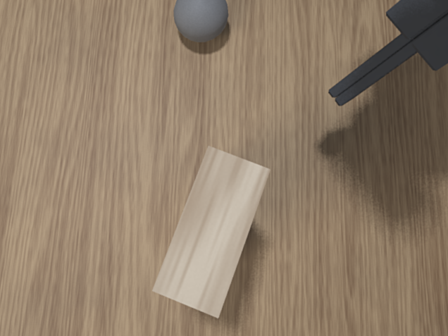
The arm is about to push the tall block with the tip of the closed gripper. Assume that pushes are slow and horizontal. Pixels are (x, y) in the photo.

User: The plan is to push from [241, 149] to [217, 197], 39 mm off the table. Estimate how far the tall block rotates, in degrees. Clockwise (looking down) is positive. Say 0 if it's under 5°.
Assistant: 0
